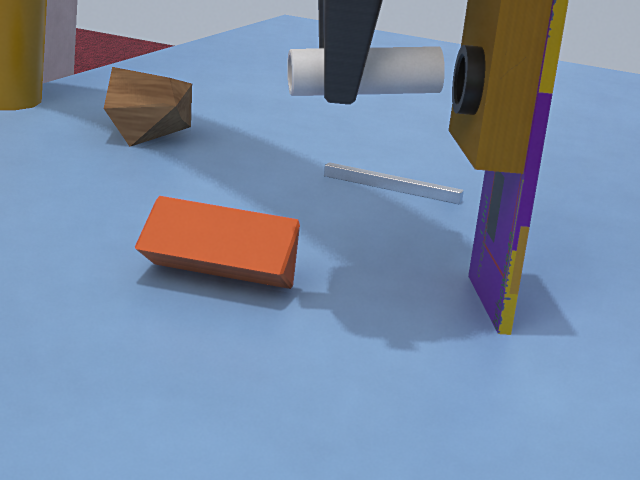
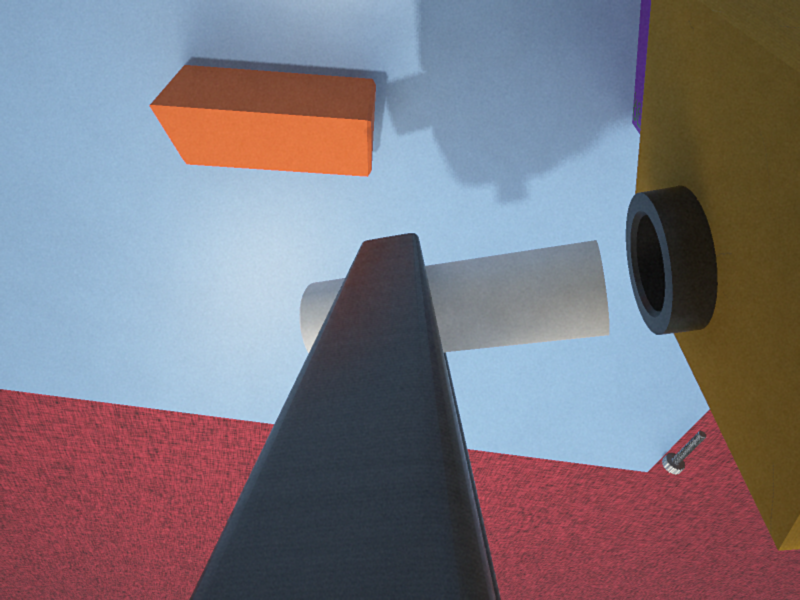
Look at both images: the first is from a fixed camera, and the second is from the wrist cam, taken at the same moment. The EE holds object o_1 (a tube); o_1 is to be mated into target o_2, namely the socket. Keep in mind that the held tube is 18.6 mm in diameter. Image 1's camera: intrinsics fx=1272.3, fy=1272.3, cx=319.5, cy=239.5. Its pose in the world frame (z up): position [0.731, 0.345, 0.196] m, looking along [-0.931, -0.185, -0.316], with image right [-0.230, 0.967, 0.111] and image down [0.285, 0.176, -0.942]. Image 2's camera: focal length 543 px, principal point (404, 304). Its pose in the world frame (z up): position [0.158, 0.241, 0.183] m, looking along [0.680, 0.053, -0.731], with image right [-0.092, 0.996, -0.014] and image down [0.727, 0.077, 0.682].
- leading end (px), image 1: (439, 69)
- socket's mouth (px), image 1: (459, 79)
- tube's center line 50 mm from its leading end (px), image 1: (316, 72)
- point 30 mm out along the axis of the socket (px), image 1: (386, 72)
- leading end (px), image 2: (602, 287)
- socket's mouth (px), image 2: (646, 264)
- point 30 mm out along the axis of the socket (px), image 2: (491, 287)
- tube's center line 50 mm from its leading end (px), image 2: (361, 318)
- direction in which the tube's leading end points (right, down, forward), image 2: [0.95, -0.13, -0.27]
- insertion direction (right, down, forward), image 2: [0.98, -0.14, -0.15]
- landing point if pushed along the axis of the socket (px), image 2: (651, 280)
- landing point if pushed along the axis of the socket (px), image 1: (461, 71)

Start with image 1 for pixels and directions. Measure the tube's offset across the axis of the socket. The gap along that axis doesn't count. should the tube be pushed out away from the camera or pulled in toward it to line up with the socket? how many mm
pushed out away from the camera, 1.9 mm

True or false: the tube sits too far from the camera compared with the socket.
False

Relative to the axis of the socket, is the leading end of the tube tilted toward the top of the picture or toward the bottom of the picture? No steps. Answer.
up

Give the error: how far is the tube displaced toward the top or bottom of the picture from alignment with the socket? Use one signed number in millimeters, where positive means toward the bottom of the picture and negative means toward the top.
-3.0 mm

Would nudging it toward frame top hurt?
Yes

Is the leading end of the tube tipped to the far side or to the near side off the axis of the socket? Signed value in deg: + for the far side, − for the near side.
3

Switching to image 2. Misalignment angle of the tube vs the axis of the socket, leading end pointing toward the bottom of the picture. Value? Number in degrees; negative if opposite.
1

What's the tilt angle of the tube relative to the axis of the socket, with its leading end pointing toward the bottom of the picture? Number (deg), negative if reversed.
1
